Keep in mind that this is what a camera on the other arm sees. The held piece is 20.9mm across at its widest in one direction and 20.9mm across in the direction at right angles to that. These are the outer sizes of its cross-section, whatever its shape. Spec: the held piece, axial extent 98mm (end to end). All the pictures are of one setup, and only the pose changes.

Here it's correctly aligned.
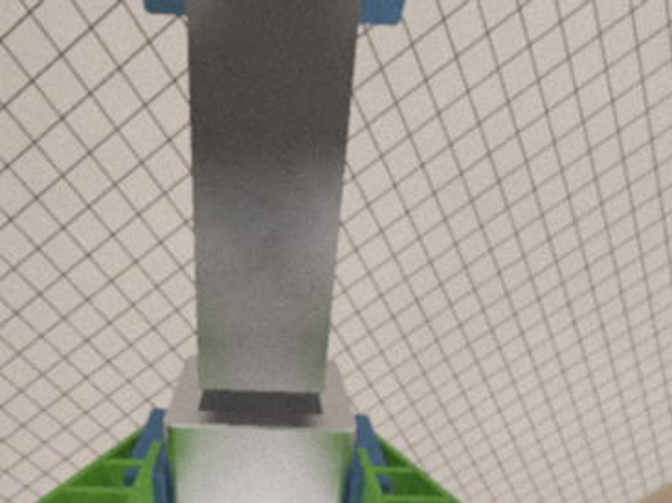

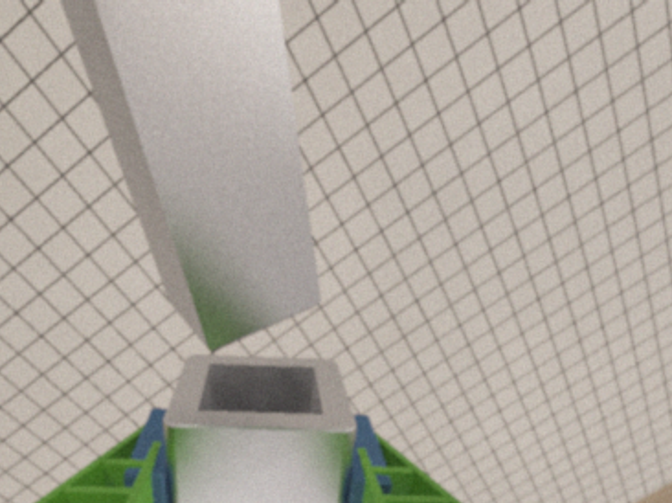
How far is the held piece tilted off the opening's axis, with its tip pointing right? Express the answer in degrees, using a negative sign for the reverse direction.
13

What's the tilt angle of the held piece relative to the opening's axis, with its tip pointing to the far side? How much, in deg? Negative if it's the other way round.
14

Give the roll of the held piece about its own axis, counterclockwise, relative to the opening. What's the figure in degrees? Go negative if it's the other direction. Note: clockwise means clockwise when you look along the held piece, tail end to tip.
26
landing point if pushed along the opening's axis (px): x=241, y=379

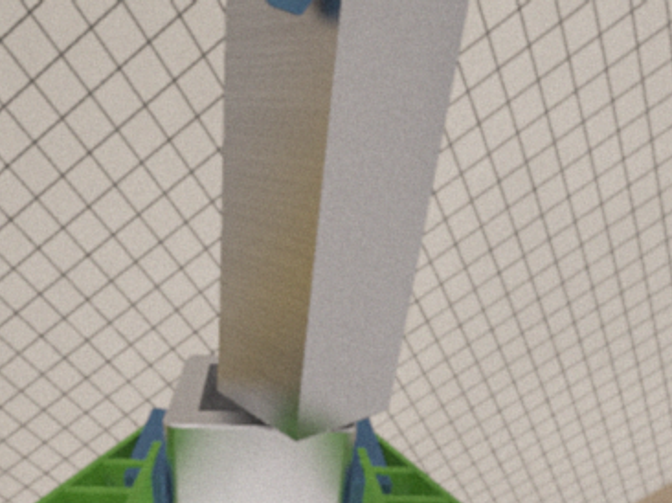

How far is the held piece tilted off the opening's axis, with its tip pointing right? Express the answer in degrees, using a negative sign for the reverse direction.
-2

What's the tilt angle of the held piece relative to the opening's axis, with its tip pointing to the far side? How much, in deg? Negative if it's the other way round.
0
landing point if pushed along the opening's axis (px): x=301, y=408

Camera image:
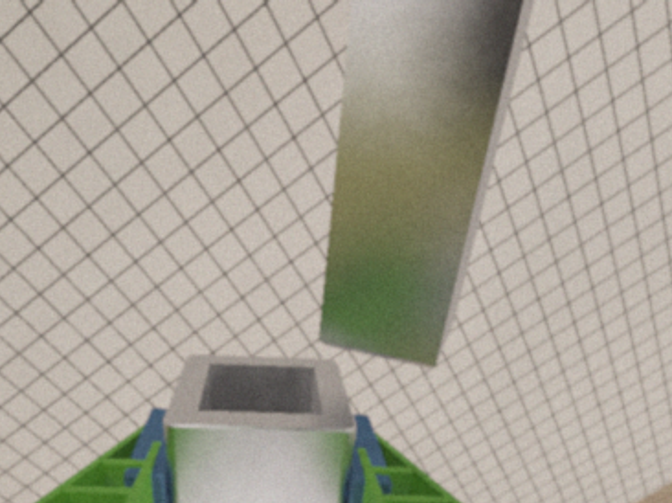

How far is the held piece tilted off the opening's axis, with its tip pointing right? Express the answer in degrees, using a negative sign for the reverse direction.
-1

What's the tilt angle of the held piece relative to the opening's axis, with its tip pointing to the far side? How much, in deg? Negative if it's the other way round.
5

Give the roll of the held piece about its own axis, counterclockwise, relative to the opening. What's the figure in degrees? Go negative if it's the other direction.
-24
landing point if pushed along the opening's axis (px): x=381, y=378

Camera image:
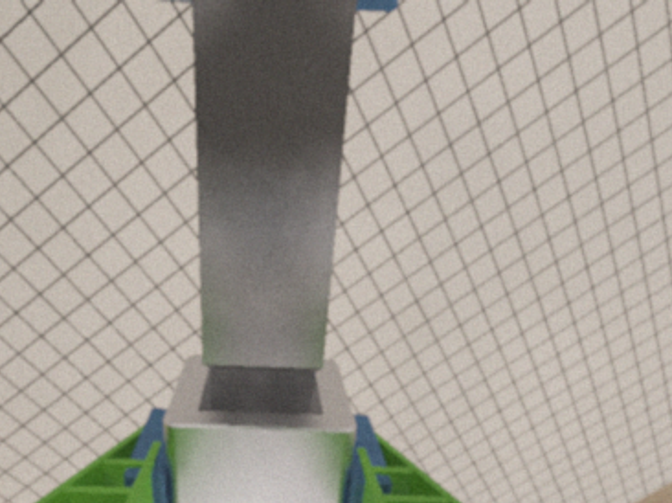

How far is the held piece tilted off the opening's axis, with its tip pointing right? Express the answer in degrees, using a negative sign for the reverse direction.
0

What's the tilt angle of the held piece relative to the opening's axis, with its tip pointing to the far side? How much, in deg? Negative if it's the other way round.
0

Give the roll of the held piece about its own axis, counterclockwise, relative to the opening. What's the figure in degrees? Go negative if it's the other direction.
0
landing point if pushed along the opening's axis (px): x=262, y=376

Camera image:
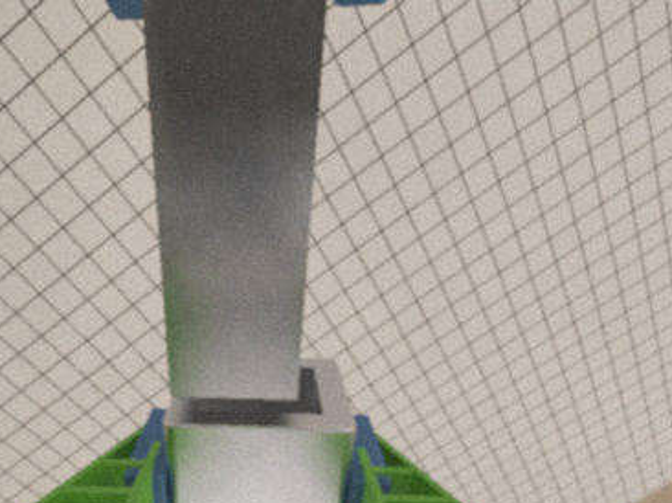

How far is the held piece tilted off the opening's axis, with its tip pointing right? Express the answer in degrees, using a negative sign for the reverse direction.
0

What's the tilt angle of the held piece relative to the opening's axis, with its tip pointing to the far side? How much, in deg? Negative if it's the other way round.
3

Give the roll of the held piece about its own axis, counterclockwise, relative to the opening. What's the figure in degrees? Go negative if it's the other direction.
1
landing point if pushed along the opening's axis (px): x=236, y=389

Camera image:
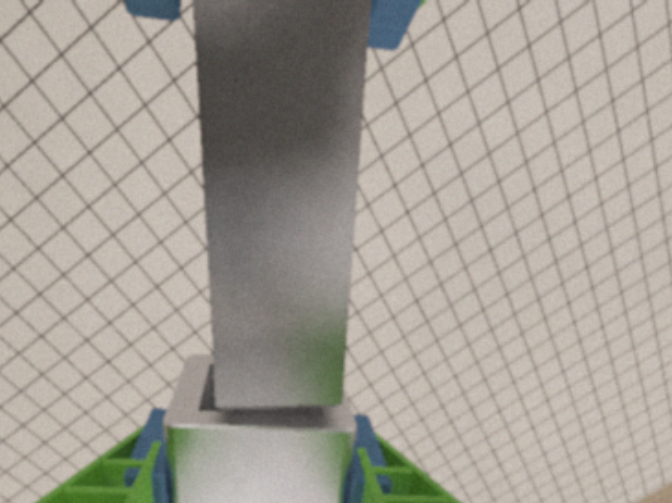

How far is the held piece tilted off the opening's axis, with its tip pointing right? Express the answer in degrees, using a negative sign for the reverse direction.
2

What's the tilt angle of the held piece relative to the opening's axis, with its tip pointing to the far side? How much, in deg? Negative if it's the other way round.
0

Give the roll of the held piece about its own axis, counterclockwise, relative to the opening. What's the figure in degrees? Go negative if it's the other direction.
2
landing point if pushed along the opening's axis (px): x=275, y=391

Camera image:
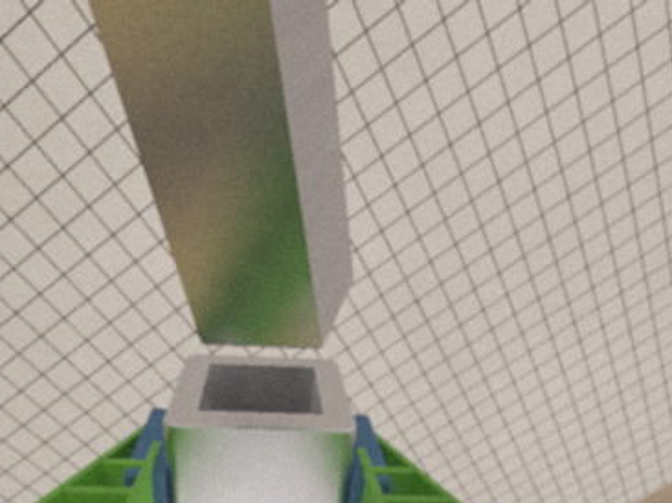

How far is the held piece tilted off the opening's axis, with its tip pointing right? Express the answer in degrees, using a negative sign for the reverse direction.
13

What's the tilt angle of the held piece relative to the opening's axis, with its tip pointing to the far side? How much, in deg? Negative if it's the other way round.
13

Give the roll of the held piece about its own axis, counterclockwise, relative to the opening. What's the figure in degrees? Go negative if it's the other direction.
-21
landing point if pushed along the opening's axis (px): x=277, y=390
